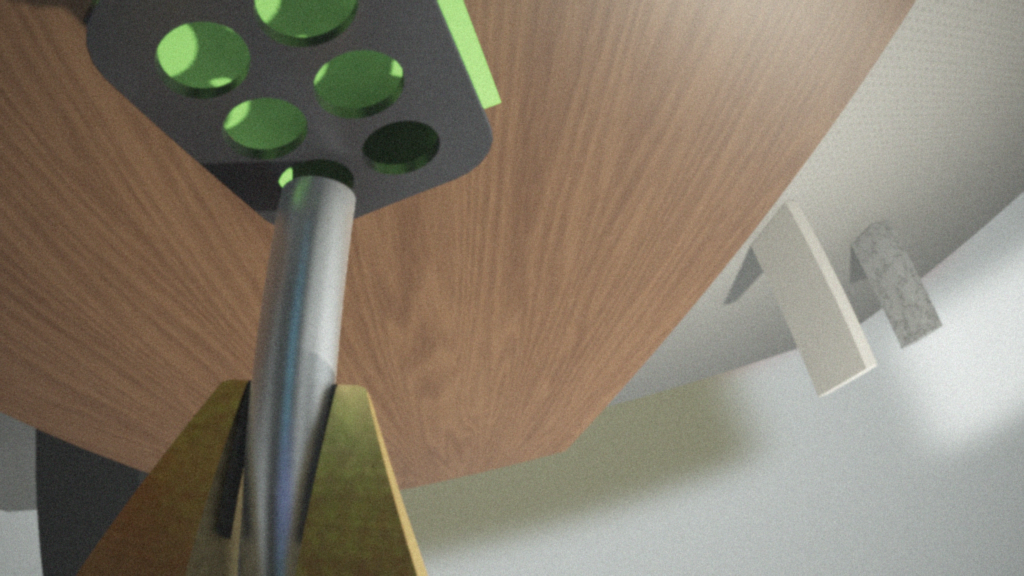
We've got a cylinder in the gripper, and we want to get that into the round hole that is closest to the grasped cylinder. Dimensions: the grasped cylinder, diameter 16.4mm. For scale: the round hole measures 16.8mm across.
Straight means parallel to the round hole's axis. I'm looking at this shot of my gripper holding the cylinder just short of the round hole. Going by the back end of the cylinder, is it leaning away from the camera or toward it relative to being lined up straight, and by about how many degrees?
Away from the camera, 9°
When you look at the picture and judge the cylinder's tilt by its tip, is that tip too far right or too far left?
The tip is too far right.
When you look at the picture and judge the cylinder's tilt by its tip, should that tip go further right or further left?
The tip should go further left.
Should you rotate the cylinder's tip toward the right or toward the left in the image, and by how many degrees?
Toward the left, 13°
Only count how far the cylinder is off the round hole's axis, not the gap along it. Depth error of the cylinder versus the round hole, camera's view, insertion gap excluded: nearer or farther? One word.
farther
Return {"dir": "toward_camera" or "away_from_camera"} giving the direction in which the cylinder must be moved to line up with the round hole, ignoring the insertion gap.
{"dir": "toward_camera"}
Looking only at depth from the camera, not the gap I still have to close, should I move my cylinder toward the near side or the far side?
Toward the near side.
